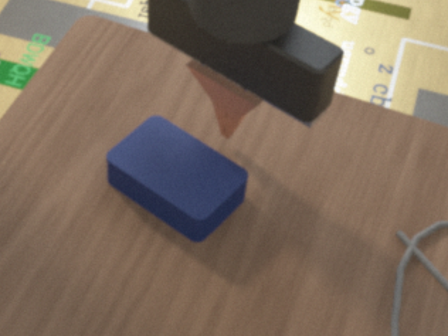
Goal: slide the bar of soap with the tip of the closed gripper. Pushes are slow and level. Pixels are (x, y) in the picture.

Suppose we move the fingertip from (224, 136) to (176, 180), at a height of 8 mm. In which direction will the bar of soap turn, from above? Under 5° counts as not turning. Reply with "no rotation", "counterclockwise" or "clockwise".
no rotation
